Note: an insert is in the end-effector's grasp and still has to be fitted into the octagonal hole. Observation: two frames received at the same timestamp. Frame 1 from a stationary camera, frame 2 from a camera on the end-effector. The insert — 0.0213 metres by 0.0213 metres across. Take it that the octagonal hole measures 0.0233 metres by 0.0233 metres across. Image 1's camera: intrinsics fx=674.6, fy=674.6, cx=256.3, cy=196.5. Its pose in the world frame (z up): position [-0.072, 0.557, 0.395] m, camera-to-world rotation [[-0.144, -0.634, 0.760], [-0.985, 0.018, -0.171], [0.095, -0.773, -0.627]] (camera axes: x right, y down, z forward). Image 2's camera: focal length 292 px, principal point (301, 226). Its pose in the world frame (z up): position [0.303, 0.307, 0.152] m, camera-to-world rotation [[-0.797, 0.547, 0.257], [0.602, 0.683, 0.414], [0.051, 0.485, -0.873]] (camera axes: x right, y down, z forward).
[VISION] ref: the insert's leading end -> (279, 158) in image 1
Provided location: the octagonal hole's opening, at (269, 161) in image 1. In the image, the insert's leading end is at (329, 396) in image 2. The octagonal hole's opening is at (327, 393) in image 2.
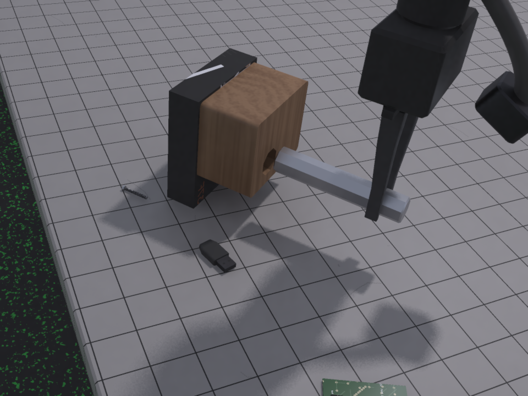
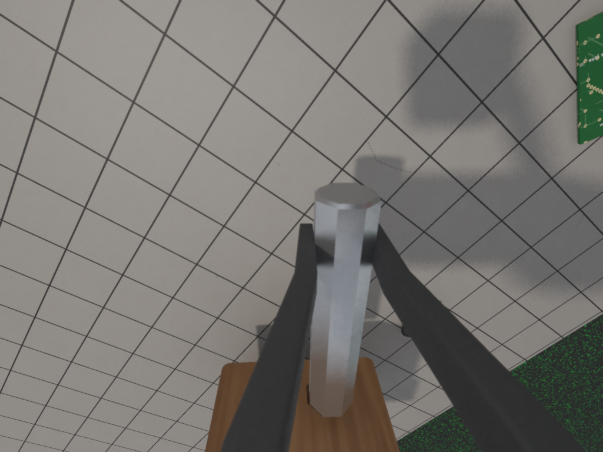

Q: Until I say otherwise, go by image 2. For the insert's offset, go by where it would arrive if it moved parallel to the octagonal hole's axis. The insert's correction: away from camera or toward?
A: Away from the camera.
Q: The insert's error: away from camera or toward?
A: Toward the camera.
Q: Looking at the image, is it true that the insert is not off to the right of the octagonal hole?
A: No
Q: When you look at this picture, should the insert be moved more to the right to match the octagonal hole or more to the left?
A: left
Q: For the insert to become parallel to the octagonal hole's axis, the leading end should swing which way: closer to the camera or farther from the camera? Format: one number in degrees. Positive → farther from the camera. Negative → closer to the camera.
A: 1
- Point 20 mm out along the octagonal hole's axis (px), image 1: (290, 170)
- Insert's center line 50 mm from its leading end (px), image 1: (332, 180)
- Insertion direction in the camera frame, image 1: [-0.87, -0.37, 0.32]
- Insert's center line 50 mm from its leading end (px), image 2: (335, 328)
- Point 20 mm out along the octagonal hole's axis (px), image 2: (329, 370)
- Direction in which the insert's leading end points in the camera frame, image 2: [0.00, 0.88, 0.48]
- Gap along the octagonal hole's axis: 8 mm
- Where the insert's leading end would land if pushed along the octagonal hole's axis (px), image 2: (329, 405)
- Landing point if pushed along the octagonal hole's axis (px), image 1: (270, 155)
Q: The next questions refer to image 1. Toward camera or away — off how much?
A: 4 mm toward the camera.
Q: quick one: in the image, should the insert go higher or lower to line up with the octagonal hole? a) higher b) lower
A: b
